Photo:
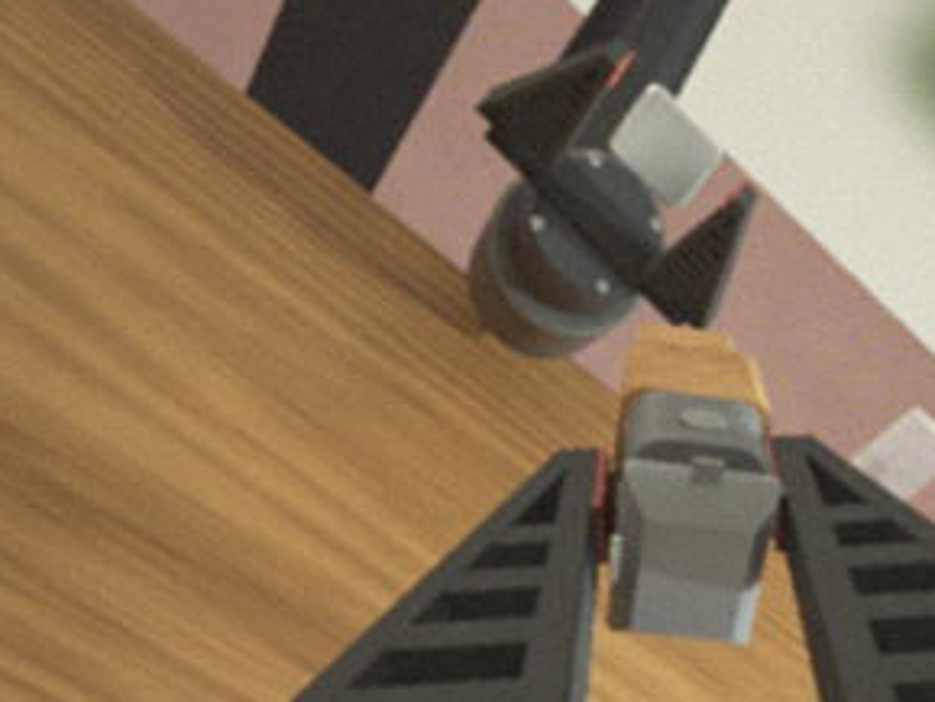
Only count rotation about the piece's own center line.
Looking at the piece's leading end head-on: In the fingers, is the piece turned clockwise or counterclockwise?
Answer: counterclockwise
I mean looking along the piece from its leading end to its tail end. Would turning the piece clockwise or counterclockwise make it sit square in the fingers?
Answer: clockwise
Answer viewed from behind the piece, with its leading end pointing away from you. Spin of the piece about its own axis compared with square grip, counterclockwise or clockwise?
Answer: clockwise
